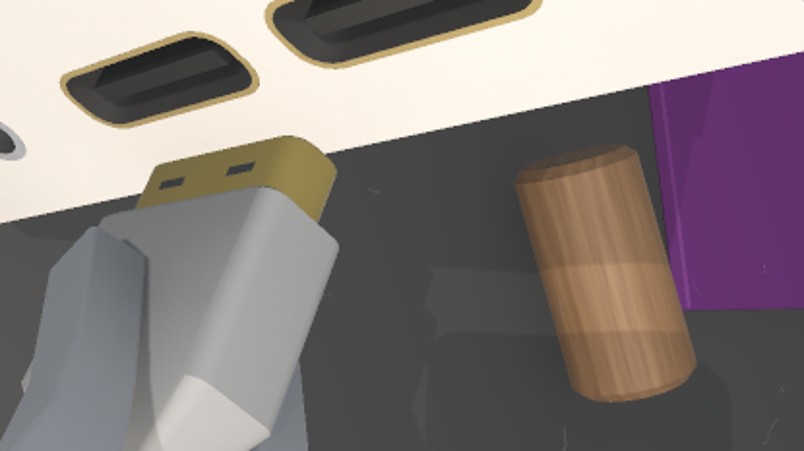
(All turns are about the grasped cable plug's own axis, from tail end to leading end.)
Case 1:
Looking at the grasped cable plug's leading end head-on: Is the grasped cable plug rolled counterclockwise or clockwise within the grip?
counterclockwise
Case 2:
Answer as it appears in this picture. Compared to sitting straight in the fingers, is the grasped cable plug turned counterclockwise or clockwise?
clockwise
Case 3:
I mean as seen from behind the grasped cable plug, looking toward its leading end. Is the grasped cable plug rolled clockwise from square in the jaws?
yes
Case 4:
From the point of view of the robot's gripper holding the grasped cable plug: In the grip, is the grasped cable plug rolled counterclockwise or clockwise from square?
clockwise
